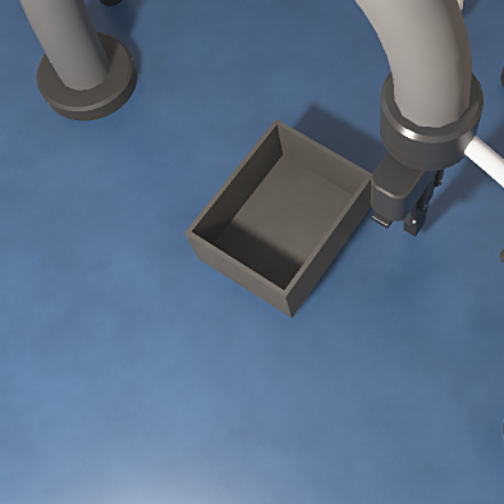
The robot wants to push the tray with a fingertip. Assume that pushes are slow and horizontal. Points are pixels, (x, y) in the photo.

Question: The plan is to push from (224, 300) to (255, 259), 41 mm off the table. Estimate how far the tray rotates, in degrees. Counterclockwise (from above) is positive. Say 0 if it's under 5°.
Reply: 0
